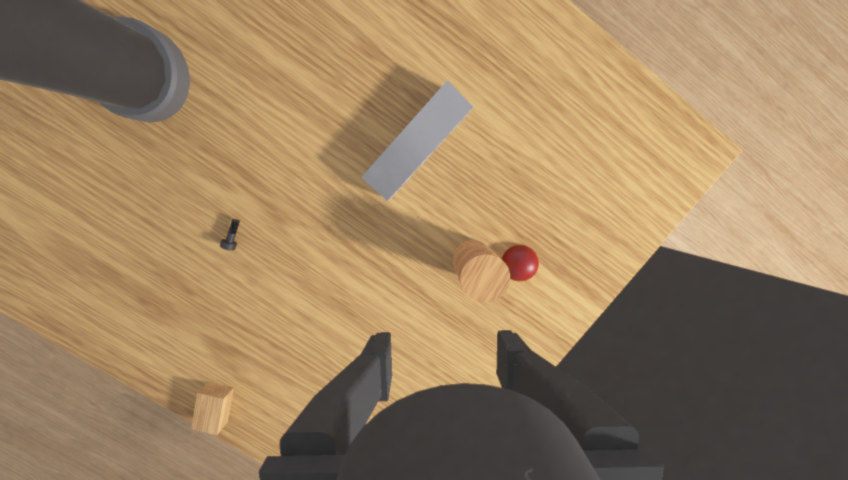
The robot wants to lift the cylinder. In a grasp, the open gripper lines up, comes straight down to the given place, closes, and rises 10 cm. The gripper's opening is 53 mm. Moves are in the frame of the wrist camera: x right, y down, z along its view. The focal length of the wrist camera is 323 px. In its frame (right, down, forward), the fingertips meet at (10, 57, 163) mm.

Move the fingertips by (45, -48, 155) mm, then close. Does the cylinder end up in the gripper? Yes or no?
Yes

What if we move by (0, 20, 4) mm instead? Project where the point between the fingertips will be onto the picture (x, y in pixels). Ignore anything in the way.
(443, 389)

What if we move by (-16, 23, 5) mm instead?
(412, 392)
